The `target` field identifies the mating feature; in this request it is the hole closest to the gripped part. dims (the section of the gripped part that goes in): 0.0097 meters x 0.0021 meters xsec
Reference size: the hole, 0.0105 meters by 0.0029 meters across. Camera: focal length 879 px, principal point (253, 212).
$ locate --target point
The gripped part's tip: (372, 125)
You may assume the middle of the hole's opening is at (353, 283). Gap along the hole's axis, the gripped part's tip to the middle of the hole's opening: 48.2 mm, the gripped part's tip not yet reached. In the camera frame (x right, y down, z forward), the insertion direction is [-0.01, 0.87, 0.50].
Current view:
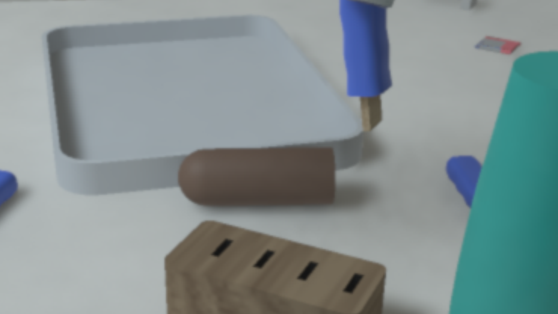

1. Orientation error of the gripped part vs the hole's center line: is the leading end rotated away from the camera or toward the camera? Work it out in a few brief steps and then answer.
If it were straight, the gripped part would be seen about 66° from end-on
It's seen about 74° from end-on
Its tail end leans 74 - 66 = 8° away from the camera, so its leading end points toward the camera
Answer: Toward
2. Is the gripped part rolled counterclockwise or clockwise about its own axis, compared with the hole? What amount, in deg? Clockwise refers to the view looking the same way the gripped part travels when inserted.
0 degrees
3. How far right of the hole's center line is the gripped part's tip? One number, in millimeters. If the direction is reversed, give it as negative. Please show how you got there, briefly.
Leading end at (372, 125), hole at (353, 283)
Gap along the axis ≈ 48.2 mm
Pushed straight in, it lands at (359, 281)
Its miss has a component of 5.8 px right
Scale that way ≈ 3.54 px/mm
Offset = 5.8 / 3.54 = 1.6 mm
Answer: 1.6
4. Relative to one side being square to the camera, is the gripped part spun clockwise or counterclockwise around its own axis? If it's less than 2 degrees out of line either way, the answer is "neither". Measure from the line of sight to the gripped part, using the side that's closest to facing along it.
Clockwise
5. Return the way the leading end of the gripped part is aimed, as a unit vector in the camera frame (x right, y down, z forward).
[0.13, 0.92, 0.36]
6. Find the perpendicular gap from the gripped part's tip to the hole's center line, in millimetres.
2.1 mm
